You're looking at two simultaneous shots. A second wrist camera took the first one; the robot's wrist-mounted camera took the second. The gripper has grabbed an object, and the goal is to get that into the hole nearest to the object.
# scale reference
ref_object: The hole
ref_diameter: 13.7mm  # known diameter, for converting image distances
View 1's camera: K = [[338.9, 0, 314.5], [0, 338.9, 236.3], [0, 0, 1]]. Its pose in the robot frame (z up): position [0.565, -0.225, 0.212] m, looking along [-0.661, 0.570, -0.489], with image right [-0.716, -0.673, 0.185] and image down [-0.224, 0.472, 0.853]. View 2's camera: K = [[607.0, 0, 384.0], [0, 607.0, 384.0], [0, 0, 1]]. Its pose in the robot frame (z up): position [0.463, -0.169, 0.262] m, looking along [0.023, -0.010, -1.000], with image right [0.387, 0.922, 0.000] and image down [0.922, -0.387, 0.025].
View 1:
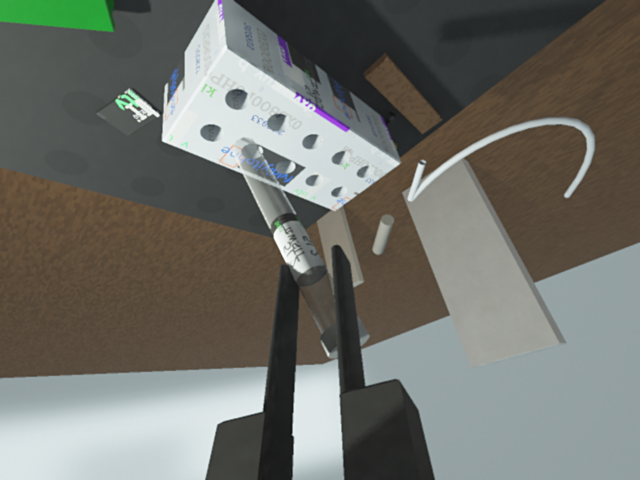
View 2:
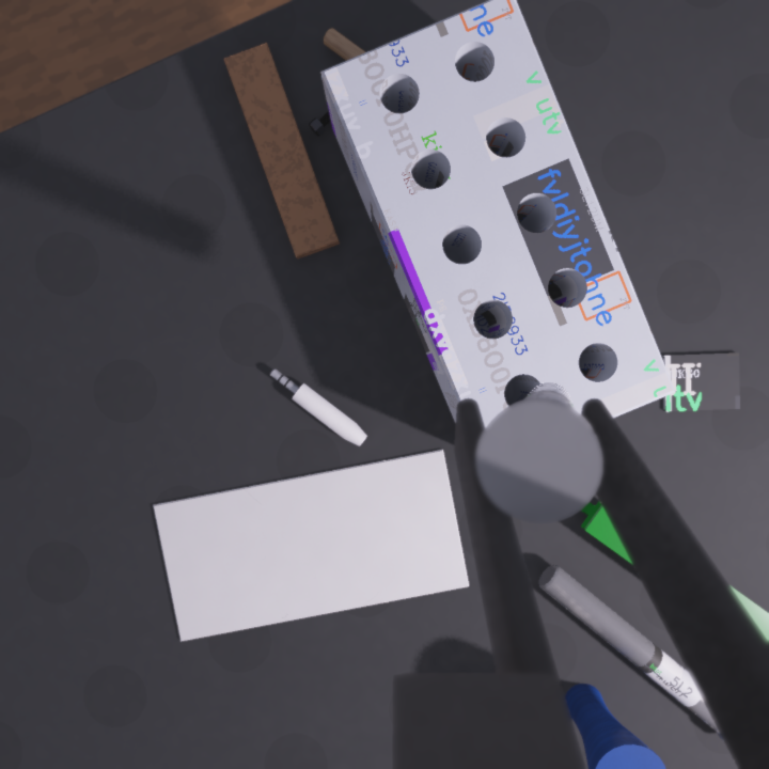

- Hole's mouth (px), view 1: [237, 99]
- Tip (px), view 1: [243, 147]
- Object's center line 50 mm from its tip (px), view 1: [281, 218]
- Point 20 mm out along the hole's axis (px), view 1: [240, 125]
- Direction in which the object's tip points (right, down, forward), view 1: [-0.42, -0.72, 0.55]
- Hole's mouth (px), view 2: [523, 393]
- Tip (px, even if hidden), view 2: [549, 402]
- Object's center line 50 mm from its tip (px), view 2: [546, 418]
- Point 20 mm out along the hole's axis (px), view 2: [538, 396]
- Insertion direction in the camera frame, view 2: [0.00, -0.03, 1.00]
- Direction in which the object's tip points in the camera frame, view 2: [0.27, -0.04, 0.96]
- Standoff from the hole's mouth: 37.1 mm
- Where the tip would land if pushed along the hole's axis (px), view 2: [520, 396]
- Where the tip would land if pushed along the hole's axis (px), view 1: [238, 97]
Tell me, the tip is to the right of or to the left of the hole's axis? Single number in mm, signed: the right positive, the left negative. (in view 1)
0.4
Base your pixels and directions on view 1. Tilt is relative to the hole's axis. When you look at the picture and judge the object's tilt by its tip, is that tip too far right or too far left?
The tip is too far left.
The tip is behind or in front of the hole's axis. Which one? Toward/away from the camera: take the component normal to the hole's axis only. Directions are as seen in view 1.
In front
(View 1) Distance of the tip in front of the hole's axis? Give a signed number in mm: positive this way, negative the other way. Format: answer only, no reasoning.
1.5
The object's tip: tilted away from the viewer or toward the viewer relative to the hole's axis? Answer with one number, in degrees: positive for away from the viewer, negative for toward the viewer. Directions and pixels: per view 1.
9
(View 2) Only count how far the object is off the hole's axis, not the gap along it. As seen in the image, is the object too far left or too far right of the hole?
Too far left
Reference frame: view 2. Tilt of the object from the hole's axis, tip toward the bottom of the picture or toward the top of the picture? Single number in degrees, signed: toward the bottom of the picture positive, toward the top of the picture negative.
-1
